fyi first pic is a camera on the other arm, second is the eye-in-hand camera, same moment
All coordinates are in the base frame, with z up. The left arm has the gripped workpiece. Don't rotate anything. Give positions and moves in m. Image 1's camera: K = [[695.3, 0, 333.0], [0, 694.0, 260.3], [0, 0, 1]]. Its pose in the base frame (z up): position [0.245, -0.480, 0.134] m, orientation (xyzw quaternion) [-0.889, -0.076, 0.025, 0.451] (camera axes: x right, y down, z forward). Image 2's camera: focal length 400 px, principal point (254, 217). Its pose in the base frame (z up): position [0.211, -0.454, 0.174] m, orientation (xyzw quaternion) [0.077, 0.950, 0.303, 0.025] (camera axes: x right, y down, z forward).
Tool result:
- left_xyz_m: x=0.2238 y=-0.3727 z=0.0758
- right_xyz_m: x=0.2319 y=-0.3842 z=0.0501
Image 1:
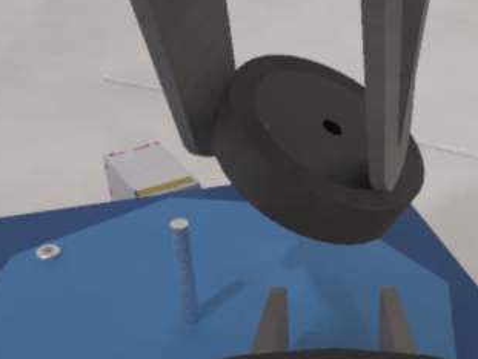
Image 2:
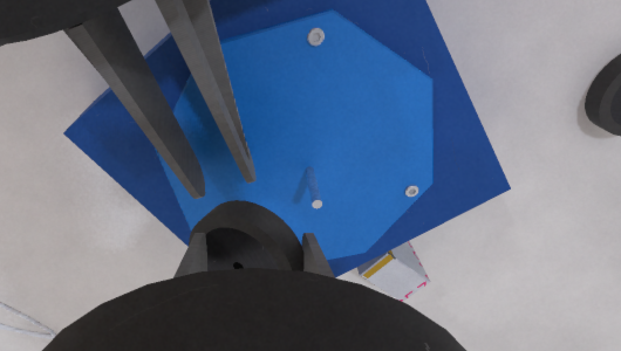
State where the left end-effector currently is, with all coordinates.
x=0.2238 y=-0.3727 z=0.0758
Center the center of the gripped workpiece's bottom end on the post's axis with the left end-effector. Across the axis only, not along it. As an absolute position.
x=0.2011 y=-0.3800 z=0.0758
